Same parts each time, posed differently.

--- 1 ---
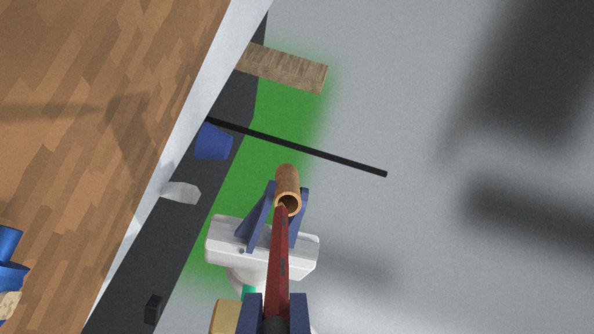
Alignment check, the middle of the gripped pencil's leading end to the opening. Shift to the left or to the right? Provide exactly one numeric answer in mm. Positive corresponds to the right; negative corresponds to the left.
4
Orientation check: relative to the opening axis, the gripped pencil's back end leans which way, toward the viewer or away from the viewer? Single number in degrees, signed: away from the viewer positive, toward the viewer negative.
-7
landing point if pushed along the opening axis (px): (281,199)
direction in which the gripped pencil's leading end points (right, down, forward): [-0.02, -0.19, 0.98]

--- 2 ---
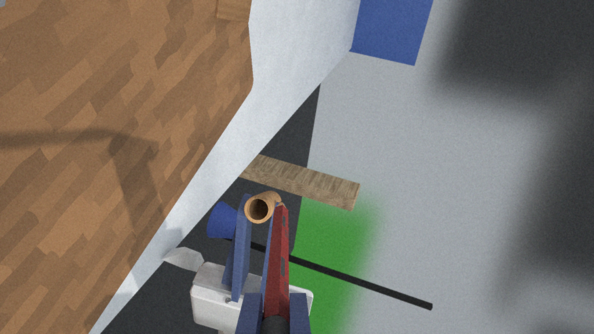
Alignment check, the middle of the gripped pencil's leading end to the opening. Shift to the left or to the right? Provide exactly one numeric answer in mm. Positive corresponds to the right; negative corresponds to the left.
-14
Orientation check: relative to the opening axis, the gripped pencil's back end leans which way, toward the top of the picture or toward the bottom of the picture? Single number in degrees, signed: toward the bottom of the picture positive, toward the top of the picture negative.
12
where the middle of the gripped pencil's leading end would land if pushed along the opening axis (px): (281,201)
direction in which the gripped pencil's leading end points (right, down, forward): [-0.02, -0.19, 0.98]

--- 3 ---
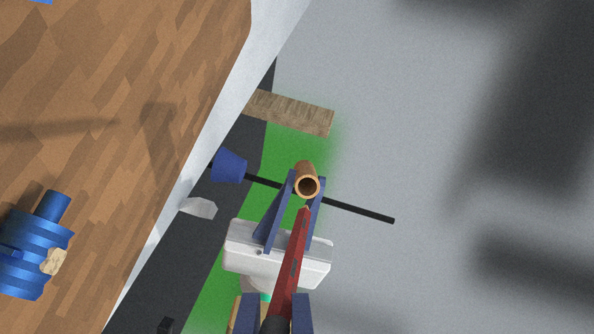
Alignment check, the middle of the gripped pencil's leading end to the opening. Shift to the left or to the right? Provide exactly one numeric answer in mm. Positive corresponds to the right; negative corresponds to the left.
2
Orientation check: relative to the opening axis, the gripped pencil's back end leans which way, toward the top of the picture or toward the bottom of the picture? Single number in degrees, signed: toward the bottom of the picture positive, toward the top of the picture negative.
-1
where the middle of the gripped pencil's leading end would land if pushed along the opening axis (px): (304,192)
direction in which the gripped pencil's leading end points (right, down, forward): [0.09, -0.18, 0.98]

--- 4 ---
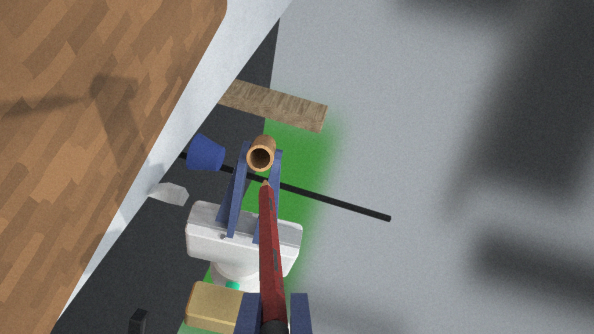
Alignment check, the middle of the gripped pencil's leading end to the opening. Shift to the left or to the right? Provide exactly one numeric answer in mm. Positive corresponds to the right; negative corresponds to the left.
-4
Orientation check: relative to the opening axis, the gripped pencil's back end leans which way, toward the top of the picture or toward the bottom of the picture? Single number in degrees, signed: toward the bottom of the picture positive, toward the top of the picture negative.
7
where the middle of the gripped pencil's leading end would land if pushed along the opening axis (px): (266,174)
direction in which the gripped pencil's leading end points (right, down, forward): [-0.09, -0.31, 0.95]

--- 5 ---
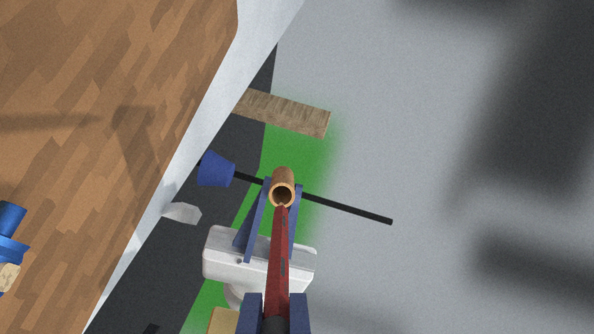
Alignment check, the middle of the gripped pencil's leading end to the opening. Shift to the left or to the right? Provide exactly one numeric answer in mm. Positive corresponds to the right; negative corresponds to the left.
0
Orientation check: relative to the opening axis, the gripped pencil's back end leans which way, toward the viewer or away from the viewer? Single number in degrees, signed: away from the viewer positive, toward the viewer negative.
0
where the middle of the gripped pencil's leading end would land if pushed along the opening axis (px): (281,195)
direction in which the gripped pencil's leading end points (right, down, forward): [-0.02, -0.19, 0.98]

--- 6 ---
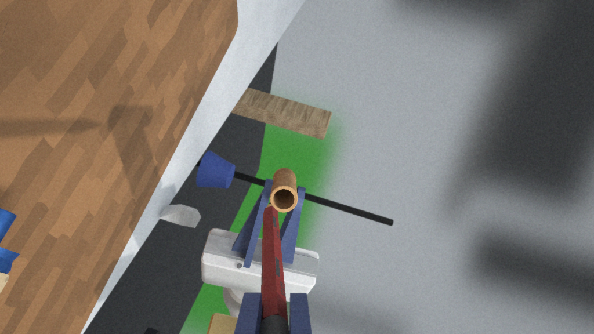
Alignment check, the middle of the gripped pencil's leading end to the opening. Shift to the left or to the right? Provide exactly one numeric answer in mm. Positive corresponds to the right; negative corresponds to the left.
8
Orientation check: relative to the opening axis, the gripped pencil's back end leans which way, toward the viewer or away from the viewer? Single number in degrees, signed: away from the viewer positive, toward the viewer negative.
-1
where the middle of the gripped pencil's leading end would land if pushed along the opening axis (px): (270,201)
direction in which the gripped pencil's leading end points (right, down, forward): [-0.07, -0.19, 0.98]

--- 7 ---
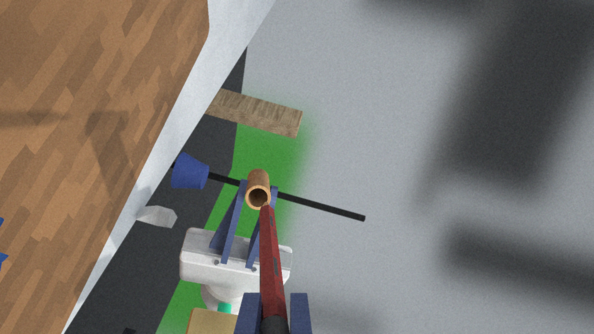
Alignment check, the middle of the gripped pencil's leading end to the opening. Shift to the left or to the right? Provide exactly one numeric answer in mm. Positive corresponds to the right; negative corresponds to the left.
-5
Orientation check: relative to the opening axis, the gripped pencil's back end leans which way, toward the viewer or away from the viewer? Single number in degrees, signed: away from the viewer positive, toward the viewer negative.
0
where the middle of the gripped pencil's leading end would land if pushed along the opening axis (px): (265,191)
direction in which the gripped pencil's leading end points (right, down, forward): [-0.09, -0.20, 0.98]

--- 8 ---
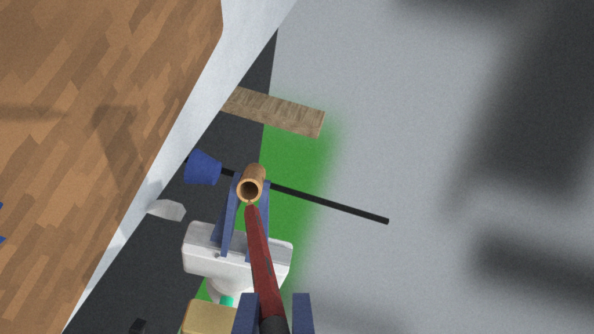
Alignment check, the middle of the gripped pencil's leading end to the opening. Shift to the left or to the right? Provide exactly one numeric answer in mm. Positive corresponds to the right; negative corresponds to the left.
-2
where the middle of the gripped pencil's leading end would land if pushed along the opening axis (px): (253,188)
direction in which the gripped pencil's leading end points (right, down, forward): [-0.17, -0.20, 0.97]
